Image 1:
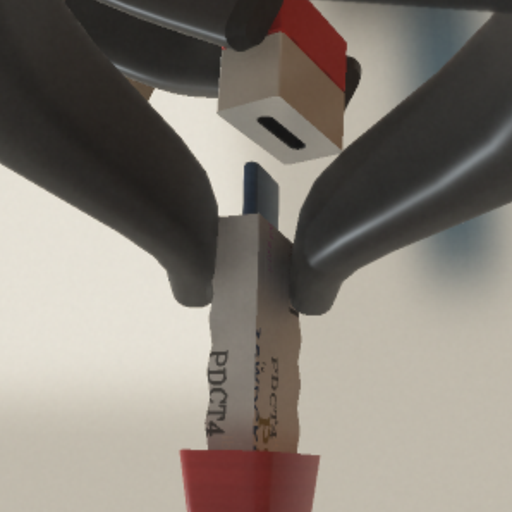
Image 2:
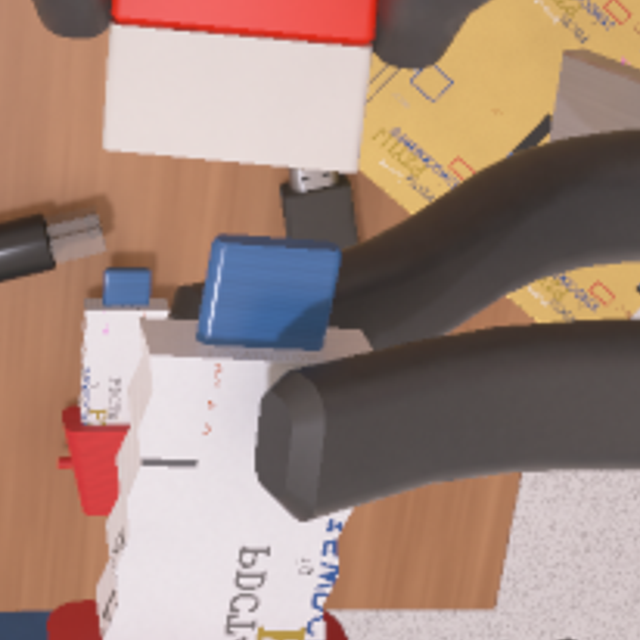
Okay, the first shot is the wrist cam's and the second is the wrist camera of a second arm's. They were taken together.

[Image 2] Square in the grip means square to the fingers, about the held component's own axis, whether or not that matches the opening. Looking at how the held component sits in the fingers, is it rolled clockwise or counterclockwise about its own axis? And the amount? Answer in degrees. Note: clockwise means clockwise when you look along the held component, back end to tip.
counterclockwise, 21.0 degrees
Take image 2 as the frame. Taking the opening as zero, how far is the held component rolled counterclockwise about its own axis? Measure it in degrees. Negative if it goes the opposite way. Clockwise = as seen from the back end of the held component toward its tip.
-13.4
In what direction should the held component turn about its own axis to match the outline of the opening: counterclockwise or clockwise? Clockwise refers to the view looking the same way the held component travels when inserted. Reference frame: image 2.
counterclockwise
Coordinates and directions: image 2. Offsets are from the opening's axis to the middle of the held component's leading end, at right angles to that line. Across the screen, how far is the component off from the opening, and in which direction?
5.6 mm to the right
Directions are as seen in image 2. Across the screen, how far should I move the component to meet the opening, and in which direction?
5.6 mm to the left
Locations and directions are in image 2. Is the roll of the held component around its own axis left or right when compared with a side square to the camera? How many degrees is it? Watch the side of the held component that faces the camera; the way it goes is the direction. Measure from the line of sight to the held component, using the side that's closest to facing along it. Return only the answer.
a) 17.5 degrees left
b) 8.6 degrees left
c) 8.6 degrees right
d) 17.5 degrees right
d
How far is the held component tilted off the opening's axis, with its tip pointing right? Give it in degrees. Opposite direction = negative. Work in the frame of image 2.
4.2
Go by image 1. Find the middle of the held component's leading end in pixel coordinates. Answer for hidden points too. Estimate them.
(262, 174)
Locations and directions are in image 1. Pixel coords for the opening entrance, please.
(282, 133)
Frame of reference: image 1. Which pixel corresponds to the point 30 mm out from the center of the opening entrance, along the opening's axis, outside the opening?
(272, 291)
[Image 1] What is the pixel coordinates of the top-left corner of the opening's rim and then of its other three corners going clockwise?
(255, 119), (269, 115), (307, 146), (294, 149)
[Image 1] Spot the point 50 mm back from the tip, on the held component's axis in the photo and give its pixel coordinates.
(255, 465)
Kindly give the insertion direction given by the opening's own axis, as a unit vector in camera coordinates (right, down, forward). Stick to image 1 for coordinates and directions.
[0.06, -0.97, 0.23]
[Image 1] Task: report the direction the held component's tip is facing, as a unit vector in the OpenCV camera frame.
[0.02, -0.98, 0.17]
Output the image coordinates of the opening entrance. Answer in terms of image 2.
(231, 138)
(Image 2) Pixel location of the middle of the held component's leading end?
(278, 242)
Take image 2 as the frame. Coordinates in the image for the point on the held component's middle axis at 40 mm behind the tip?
(215, 583)
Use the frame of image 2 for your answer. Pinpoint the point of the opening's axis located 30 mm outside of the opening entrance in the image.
(206, 412)
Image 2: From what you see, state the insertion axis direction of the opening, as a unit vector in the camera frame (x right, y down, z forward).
[0.08, -0.95, -0.29]
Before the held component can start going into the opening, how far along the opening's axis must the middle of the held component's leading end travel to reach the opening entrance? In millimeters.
10.4 mm
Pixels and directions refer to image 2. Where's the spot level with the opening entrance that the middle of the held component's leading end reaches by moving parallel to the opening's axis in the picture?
(288, 143)
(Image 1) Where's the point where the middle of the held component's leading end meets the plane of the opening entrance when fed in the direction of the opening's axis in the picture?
(265, 120)
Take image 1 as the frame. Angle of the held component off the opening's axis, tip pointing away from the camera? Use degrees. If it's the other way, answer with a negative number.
-3.7
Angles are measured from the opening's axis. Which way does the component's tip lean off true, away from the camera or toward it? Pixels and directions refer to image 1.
Toward
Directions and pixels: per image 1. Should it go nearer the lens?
No
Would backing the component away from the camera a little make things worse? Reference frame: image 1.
No
